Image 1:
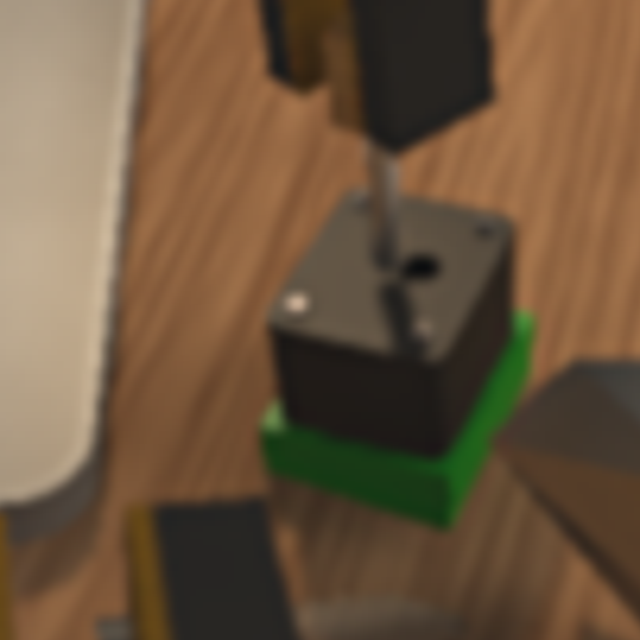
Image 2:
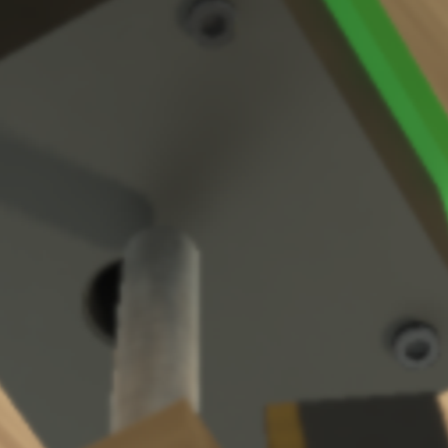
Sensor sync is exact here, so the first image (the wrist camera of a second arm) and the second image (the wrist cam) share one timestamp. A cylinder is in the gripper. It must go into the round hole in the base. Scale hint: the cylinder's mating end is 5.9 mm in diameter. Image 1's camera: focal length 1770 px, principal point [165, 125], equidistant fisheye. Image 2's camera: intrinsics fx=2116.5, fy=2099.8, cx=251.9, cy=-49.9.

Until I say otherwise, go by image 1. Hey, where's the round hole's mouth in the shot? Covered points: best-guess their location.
[419, 267]
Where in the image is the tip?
[387, 261]
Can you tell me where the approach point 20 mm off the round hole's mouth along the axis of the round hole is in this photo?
[413, 186]
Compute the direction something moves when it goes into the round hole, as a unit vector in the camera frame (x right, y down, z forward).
[0.14, 0.81, 0.57]
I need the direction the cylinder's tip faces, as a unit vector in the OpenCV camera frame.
[0.12, 0.79, 0.60]
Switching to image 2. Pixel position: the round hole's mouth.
[135, 304]
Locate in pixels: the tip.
[160, 259]
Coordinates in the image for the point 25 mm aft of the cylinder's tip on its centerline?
[153, 428]
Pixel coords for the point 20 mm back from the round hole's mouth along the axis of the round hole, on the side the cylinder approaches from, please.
[137, 436]
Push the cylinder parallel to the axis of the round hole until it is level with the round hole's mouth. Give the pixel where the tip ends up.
[160, 237]
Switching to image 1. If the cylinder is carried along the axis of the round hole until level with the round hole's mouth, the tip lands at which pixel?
[388, 276]
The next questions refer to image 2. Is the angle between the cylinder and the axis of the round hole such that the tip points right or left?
right
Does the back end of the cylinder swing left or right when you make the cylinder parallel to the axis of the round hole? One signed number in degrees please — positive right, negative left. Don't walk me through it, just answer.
2
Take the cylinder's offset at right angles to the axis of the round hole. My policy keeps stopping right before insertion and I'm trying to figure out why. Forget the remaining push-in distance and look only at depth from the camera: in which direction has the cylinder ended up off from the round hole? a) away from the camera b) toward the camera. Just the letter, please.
b
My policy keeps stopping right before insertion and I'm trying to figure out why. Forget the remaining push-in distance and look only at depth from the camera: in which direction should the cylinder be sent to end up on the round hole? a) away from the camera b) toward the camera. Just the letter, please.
a
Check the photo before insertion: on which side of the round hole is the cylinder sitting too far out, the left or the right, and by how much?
The right, 2.1 mm
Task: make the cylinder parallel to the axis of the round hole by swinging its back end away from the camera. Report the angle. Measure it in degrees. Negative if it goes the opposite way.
0
